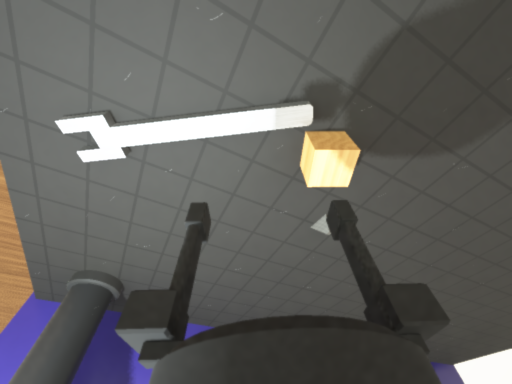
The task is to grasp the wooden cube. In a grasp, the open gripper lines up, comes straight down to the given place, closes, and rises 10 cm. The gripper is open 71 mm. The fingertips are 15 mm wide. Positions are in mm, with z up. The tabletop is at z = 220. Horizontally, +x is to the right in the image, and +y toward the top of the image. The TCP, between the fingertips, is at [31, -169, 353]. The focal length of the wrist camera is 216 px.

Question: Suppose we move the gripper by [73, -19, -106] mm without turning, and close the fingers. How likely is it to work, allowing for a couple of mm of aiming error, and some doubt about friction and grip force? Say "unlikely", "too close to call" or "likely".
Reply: likely
